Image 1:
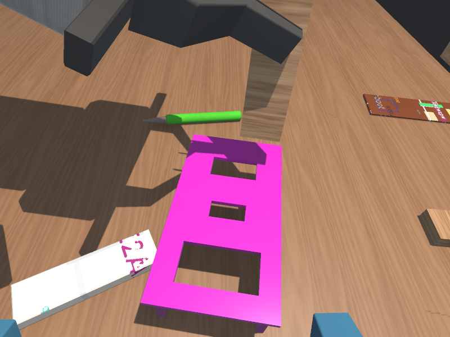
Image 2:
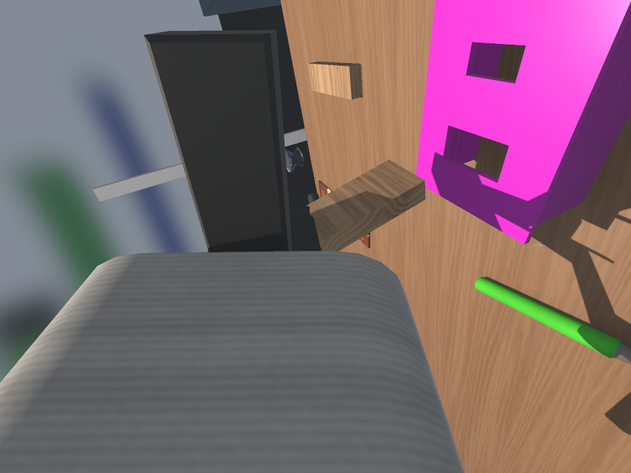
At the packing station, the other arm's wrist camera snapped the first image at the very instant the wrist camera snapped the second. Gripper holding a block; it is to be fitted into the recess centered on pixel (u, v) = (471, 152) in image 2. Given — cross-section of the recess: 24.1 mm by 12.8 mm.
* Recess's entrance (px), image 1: (234, 168)
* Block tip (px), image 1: (260, 135)
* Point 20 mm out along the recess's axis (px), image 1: (237, 140)
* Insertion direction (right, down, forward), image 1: [-0.05, 0.65, 0.76]
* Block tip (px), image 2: (406, 178)
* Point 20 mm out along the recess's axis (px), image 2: (426, 169)
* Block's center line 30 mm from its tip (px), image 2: (338, 217)
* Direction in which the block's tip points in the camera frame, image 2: [0.86, -0.50, 0.15]
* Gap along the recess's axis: 18.1 mm
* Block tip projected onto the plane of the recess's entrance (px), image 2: (444, 164)
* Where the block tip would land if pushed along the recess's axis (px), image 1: (255, 159)
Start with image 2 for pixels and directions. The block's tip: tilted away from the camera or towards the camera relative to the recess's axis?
Towards
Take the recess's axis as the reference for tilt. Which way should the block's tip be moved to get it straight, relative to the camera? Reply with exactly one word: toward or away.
away
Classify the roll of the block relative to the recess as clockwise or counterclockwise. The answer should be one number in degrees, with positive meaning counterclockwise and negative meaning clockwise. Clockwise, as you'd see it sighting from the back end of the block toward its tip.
-1
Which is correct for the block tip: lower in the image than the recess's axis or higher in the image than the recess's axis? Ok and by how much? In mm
Lower, 0.5 mm
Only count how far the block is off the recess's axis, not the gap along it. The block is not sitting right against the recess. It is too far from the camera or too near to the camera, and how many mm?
Too far from the camera, by 13.7 mm.
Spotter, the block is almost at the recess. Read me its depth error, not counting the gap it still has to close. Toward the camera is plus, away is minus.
-13.7 mm
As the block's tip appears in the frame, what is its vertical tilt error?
Tip tilted up
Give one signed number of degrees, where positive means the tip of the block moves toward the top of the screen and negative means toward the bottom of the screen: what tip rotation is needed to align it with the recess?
-9
